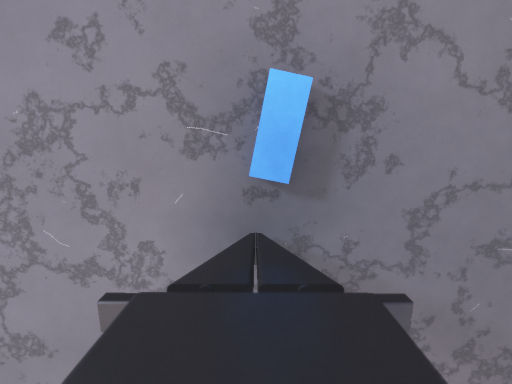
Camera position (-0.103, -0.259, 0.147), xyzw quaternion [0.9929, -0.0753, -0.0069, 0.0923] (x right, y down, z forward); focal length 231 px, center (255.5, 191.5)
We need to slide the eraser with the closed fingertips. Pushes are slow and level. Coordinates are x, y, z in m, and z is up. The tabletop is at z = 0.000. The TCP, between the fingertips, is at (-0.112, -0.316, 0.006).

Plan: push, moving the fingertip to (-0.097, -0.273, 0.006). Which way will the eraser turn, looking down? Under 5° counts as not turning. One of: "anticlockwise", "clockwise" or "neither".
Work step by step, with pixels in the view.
The push goes from (255, 239) to (269, 170).
In the view, it goes mostly up.
The center of mass is at (278, 129).
The push's line passes through the center of mass.
Pushing up, through the center of mass, slides it with almost no turn.
Answer: neither

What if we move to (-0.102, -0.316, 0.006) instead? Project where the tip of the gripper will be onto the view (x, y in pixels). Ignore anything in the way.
(271, 237)

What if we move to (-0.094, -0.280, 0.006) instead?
(276, 181)
